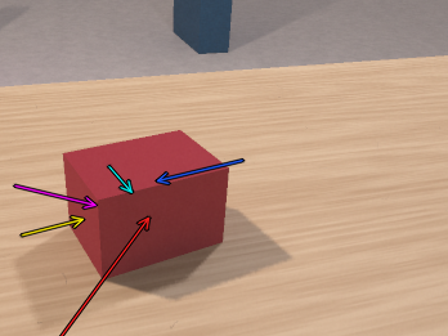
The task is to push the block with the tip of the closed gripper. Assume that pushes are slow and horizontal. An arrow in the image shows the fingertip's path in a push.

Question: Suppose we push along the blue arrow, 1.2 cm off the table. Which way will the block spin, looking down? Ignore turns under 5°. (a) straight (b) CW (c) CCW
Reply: c
